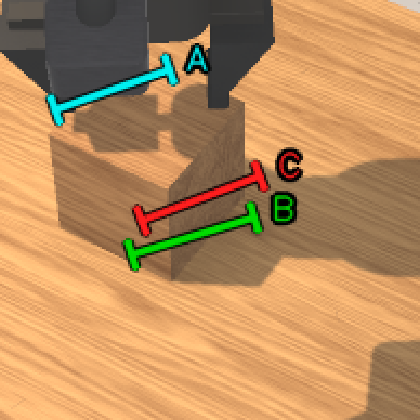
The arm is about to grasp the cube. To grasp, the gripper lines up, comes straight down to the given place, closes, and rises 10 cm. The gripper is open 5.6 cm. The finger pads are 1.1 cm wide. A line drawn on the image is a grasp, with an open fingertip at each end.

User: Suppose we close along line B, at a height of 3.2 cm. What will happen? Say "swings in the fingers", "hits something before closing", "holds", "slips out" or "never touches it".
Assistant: slips out
